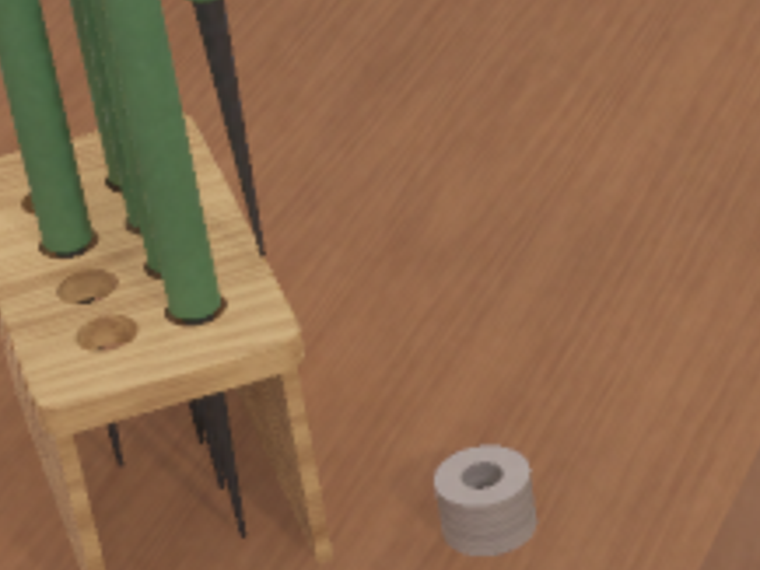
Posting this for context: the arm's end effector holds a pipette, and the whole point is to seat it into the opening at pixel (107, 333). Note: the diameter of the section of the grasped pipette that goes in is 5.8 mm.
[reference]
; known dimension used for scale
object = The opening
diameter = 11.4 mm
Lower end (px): [262, 255]
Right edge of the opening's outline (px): [138, 326]
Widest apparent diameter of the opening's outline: 65 px
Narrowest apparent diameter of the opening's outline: 35 px
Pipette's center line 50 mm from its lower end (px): [210, 10]
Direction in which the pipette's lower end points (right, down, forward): [0.10, 0.86, 0.51]
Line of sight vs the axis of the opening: 56°
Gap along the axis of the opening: 2.6 mm
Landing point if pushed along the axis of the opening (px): [264, 267]
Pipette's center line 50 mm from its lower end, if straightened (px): [217, 19]
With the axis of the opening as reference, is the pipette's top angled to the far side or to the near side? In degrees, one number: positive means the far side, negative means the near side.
4
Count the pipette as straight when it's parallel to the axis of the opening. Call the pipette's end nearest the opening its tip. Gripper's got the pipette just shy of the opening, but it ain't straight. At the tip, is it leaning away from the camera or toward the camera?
Toward
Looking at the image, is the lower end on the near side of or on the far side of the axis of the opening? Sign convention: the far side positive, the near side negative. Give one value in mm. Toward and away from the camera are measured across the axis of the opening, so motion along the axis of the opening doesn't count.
10.9
